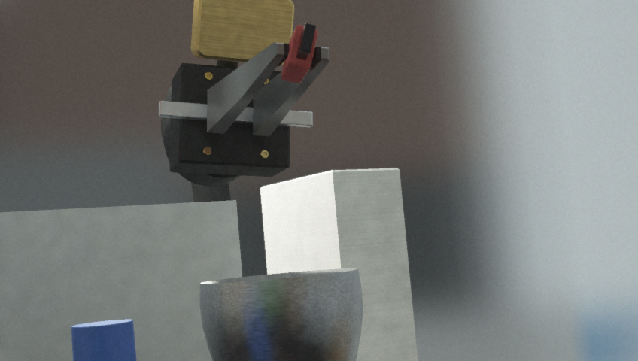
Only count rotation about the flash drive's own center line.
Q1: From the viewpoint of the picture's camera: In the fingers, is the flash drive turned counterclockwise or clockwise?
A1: clockwise

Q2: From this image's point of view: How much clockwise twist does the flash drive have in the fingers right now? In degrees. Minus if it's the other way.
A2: 12
